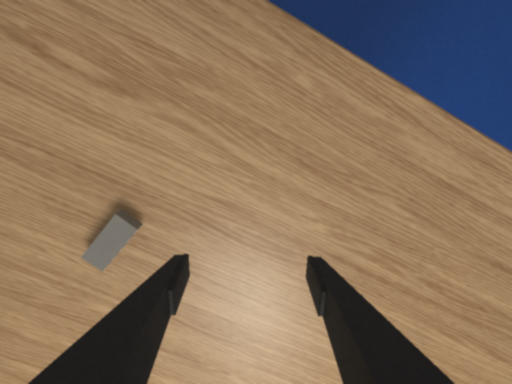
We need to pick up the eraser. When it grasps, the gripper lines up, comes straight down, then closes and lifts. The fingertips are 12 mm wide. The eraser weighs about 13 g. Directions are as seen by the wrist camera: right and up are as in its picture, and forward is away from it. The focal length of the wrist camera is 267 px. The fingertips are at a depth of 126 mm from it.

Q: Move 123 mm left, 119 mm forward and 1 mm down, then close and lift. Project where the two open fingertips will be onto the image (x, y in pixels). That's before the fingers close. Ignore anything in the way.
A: [87, 230] and [148, 231]

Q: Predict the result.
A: It's held firmly, and lifts cleanly.
